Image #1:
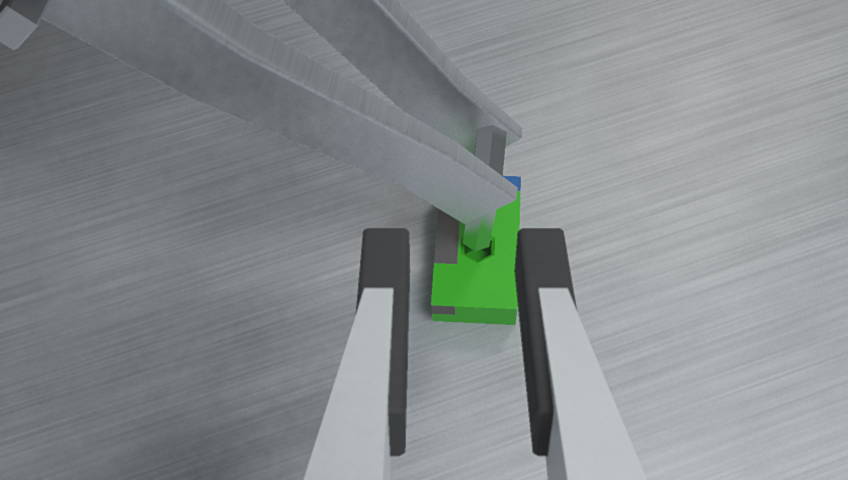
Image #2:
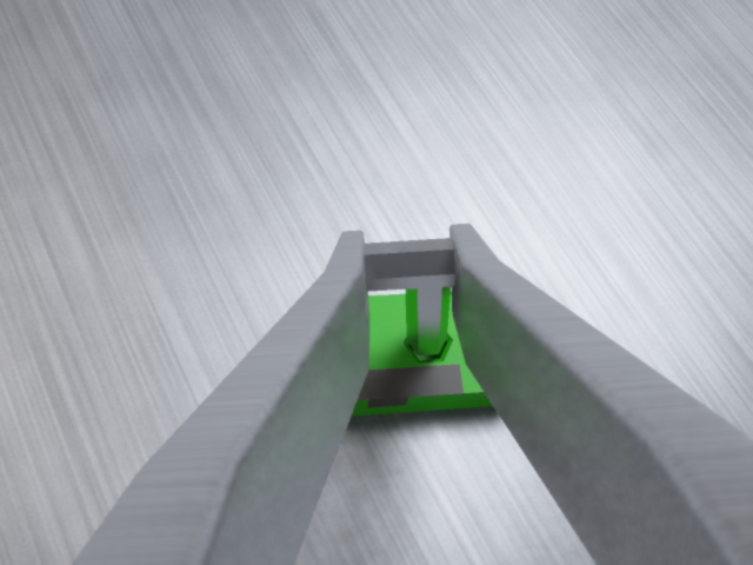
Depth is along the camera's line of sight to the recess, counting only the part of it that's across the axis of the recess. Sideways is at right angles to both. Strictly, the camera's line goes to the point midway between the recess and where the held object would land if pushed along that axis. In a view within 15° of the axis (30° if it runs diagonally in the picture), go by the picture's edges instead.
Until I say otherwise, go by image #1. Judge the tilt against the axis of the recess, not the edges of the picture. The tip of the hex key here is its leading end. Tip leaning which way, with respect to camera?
Toward the camera.
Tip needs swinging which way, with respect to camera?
Away from the camera.
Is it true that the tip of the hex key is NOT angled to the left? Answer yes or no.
no
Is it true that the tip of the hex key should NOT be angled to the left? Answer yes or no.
yes
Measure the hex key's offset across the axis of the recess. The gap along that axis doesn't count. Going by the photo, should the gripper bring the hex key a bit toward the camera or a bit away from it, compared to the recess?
A bit toward the camera, 0.8 mm.
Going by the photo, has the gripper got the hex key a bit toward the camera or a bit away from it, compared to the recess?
A bit away from the camera, 0.8 mm.
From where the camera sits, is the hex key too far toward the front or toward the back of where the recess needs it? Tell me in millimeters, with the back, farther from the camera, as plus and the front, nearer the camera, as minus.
+0.8 mm
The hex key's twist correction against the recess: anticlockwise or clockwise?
The twist correction is anticlockwise.
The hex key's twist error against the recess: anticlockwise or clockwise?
The twist error is clockwise.
